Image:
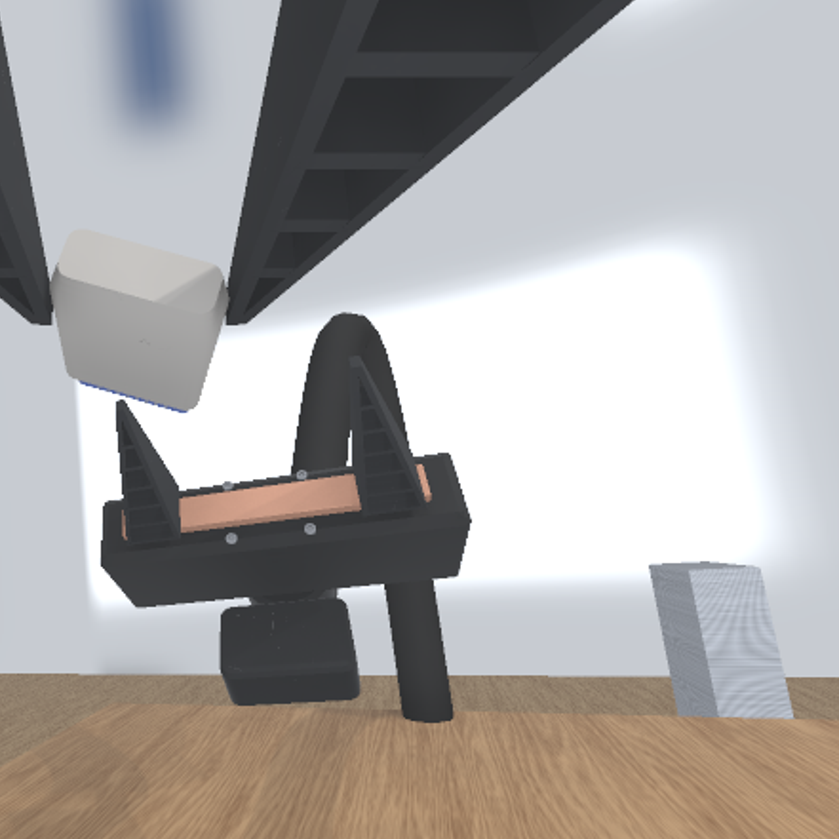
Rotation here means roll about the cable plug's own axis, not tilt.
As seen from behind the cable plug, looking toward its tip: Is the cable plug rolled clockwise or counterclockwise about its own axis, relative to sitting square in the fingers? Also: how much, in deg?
clockwise, 17°
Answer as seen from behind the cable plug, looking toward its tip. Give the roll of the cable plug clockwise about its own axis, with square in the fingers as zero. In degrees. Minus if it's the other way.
17
